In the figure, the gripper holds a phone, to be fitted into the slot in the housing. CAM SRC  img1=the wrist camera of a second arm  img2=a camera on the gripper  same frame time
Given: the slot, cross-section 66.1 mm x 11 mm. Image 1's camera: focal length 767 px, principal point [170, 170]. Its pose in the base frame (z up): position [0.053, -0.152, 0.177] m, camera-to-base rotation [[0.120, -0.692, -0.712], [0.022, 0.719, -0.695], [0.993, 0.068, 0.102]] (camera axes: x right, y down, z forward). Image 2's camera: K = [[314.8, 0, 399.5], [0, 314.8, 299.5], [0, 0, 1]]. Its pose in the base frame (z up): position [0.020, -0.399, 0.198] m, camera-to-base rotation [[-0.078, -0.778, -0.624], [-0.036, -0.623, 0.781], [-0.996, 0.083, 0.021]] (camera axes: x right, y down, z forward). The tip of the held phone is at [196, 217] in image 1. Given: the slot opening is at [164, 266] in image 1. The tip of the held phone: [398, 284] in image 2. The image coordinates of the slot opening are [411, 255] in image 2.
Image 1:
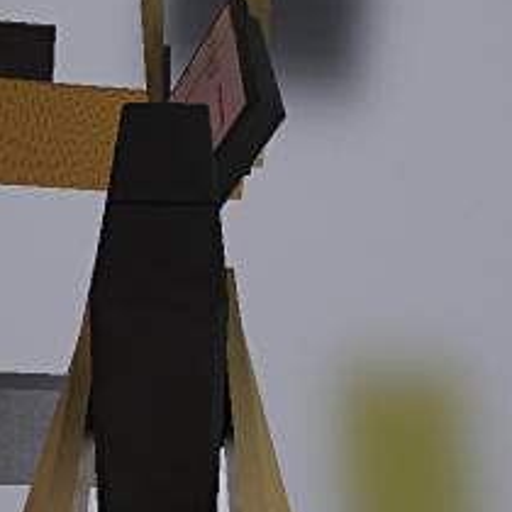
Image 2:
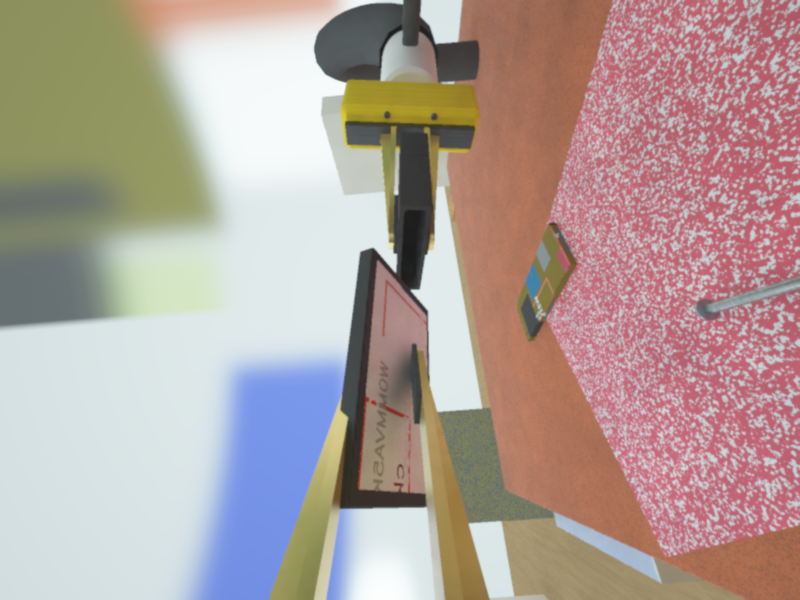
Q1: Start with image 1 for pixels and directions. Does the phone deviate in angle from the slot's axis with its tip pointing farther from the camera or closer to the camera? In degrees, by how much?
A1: Farther, 0.4°
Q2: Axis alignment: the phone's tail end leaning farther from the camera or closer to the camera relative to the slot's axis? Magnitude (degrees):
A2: Closer, 0.4°
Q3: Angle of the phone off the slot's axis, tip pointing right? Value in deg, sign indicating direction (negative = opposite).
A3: -1.2
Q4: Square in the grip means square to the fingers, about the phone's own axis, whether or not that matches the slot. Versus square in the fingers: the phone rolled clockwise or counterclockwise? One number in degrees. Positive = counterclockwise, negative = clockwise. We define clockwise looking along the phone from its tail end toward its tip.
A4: 29.2
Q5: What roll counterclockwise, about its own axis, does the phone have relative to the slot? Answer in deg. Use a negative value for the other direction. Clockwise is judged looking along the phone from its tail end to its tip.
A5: 29.2
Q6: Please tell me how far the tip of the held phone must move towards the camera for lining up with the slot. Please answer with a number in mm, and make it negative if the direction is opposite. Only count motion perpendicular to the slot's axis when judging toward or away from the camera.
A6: 0
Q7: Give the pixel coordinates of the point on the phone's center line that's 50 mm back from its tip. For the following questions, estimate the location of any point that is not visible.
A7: [195, 129]
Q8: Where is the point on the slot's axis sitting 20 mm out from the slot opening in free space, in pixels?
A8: [165, 217]
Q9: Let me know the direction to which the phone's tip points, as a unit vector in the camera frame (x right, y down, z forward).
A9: [-0.03, 0.45, -0.89]
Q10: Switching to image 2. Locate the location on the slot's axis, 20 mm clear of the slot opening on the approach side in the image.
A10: [411, 284]
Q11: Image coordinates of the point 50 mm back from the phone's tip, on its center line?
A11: [395, 377]
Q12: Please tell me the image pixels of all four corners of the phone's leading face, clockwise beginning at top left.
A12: [360, 251], [373, 247], [427, 310], [417, 312]
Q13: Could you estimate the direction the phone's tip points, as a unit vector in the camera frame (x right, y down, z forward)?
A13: [0.03, -0.85, 0.53]
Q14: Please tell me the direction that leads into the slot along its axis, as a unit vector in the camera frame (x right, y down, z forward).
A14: [0.01, -0.85, 0.53]
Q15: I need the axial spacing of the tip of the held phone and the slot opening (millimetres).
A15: 20 mm
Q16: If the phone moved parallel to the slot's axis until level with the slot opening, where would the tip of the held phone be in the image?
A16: [398, 254]
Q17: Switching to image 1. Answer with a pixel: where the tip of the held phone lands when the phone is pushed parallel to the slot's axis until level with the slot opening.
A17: [198, 266]
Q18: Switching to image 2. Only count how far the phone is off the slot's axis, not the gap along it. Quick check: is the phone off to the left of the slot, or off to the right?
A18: It's off to the left.
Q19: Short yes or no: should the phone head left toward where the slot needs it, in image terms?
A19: No
